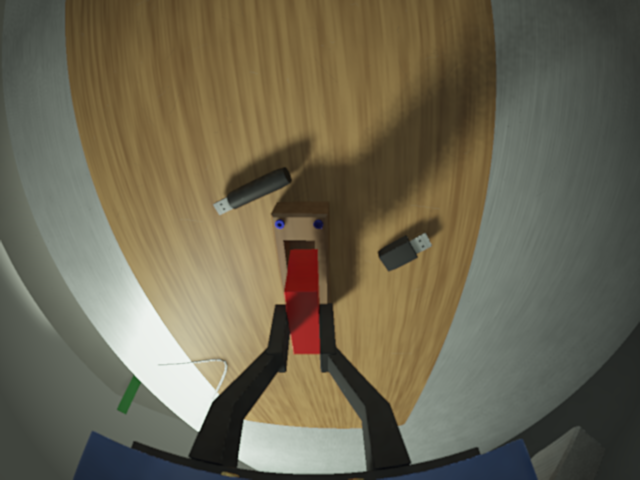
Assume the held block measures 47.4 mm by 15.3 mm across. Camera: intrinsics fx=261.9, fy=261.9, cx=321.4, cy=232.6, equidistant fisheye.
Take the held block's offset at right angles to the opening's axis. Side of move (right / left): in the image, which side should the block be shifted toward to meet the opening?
Left

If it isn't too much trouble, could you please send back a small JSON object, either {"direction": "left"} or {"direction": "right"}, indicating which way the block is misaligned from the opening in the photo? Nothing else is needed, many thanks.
{"direction": "right"}

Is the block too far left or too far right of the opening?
right

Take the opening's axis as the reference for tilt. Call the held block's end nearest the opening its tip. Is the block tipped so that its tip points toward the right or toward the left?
Its tip points toward the left.

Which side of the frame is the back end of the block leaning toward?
Right

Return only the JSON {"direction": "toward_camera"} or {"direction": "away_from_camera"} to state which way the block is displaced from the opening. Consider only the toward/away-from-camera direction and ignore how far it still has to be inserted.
{"direction": "toward_camera"}

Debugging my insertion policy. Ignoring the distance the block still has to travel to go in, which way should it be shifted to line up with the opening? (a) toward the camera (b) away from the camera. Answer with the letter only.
b

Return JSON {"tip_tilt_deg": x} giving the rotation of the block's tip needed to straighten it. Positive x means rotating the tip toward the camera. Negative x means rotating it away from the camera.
{"tip_tilt_deg": 5}

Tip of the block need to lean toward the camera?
Yes
